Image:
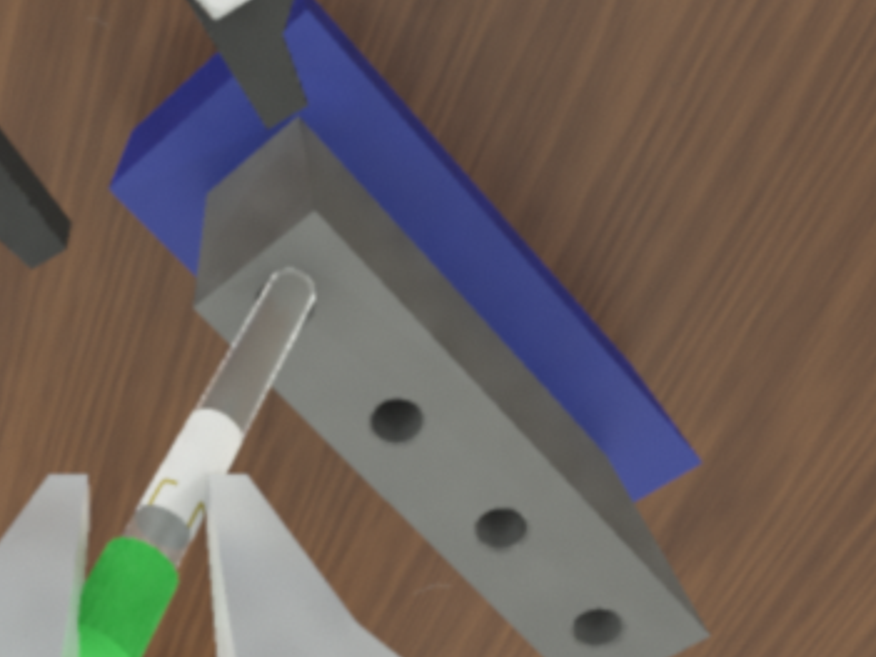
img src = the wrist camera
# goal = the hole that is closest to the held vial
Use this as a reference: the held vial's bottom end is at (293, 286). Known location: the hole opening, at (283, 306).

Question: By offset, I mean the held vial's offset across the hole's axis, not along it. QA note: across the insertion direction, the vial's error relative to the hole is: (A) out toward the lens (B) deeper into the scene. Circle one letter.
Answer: A

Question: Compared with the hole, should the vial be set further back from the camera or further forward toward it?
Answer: Further back

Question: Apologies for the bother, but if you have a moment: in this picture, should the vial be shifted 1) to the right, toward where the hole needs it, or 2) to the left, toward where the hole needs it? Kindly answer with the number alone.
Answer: 2

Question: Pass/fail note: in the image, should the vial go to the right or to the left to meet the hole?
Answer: To the left

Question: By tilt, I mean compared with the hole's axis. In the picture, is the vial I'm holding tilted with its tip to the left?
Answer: No

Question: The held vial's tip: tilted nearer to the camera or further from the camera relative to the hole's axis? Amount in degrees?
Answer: nearer, 10 deg

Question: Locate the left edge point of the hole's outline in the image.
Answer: (256, 308)

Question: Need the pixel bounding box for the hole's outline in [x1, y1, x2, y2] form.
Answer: [256, 281, 311, 330]

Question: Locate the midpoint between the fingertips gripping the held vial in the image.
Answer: (147, 495)

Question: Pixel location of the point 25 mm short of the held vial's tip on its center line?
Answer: (248, 369)

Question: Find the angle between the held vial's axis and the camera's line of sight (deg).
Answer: 40 deg

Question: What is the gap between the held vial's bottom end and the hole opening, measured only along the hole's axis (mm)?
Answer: 1.7 mm

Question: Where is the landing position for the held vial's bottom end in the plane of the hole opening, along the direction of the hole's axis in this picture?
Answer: (293, 282)
